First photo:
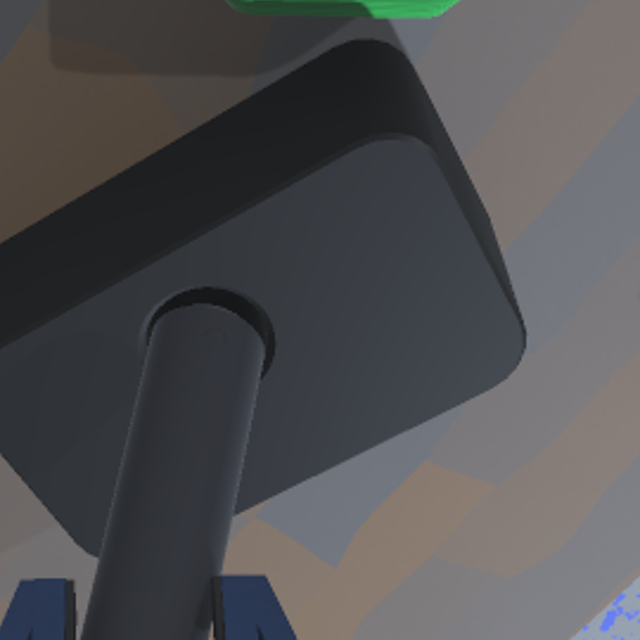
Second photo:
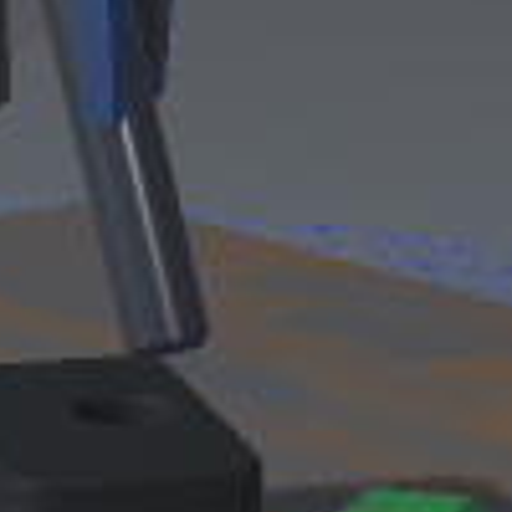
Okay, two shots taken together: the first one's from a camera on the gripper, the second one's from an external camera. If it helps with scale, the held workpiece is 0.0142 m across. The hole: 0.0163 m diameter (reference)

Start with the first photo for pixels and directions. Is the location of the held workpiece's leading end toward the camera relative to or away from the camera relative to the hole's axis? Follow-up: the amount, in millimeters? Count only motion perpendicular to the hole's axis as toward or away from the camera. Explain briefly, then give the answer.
The first photo: tip at (210, 333), hole at (206, 346)
The second photo: tip at (171, 354), hole at (123, 409)
Let g be the gap along the axis, d the offset away from the first photo's camera, and s the offset to the right in the first photo
s ≈ 0.6 mm
In the first photo it looks -1.5 mm out along the axis: 0.54 g + 0.84 d = -1.5
In the second photo it looks 8.7 mm out along the axis: 0.96 g + 0.06 d - 0.26 s = 8.7
Solving: g = 9.7 mm, d = -8.0 mm
Final answer: 8.0 mm toward

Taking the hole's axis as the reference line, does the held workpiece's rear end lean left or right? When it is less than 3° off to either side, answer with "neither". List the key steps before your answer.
Tip at (210, 333)
30 mm back along its center line: (167, 533)
If it were straight, that would be at (222, 479)
The difference has a component of 60.5 px left
At about 8.77 px/mm, that's 60.5 / 8.77 = 6.9 mm
Its rear end leans asin(6.9 / 30) = 13° that way, so its tip points right
Final answer: left

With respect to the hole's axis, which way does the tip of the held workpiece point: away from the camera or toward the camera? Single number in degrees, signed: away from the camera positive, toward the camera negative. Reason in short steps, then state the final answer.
Tip at (210, 333)
30 mm back along its center line: (167, 533)
If it were straight, that would be at (222, 479)
The difference has a component of 61.1 px away from the camera
At about 7.02 px/mm, that's 61.1 / 7.02 = 8.7 mm
Its rear end leans asin(8.7 / 30) = 17° that way, so its tip points toward the camera
Final answer: -17

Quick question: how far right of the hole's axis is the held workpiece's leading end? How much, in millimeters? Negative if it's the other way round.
0.6
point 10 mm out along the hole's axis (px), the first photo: (210, 389)
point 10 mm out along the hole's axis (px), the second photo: (123, 349)
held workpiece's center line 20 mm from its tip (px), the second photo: (141, 232)
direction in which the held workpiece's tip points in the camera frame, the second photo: [0.24, 0.97, 0.06]
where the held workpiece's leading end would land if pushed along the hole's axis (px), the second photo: (170, 413)
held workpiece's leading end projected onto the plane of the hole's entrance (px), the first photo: (207, 292)
